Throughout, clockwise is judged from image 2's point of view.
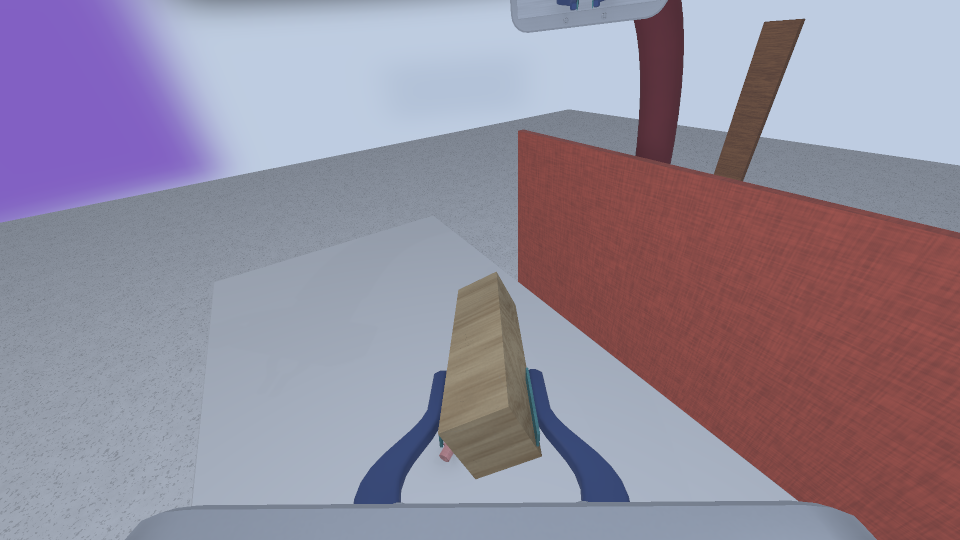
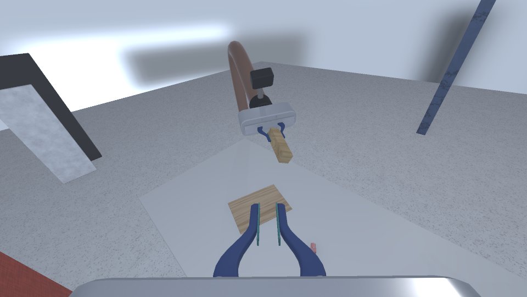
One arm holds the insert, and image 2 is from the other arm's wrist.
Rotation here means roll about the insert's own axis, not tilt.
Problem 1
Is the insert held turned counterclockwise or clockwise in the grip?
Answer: Clockwise

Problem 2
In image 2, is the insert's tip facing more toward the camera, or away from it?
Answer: Toward
